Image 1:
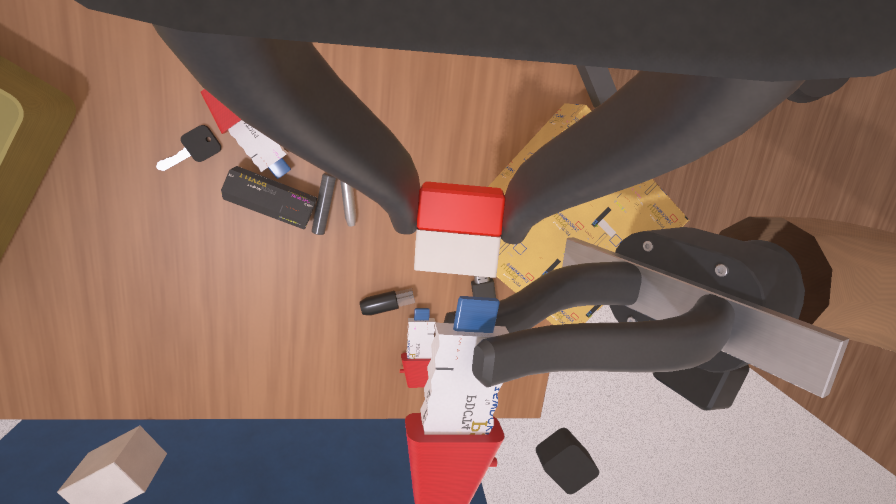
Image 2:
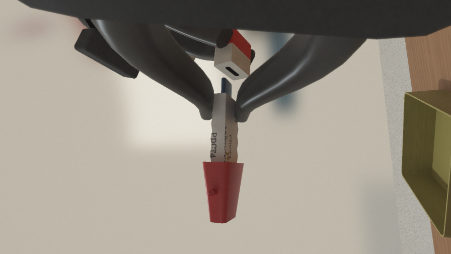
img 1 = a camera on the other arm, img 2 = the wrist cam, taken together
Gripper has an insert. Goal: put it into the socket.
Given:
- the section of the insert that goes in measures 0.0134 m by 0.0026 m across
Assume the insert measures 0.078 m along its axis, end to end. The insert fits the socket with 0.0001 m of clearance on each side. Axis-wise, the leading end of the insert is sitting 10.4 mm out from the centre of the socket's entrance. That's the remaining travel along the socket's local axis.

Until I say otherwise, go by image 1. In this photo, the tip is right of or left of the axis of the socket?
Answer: right

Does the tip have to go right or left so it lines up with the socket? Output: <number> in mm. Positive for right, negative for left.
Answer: -8.3

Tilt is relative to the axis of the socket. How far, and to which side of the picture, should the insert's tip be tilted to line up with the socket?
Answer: 4° to the left

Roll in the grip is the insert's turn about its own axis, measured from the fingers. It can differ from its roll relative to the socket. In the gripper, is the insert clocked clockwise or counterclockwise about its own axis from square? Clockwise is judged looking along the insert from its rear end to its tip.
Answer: counterclockwise

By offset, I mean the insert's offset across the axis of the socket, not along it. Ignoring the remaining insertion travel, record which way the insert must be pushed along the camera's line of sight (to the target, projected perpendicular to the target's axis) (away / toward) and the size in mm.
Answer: Toward, 2.1 mm

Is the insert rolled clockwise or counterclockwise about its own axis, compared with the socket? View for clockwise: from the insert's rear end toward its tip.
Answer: clockwise
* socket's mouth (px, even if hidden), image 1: (455, 266)
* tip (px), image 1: (479, 298)
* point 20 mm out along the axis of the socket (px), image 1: (450, 326)
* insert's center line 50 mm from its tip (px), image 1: (453, 432)
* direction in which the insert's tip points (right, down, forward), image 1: [0.16, -0.95, -0.29]
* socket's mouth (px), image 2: (232, 71)
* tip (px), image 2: (226, 81)
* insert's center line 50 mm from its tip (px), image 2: (224, 166)
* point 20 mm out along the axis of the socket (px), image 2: (230, 101)
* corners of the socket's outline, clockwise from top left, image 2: (224, 67), (228, 66), (239, 75), (235, 76)
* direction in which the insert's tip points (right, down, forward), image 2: [0.02, -0.98, 0.17]
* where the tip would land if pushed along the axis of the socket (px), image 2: (227, 65)
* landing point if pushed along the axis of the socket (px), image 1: (482, 267)

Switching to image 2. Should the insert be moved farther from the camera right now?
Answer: Yes

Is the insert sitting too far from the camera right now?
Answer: No
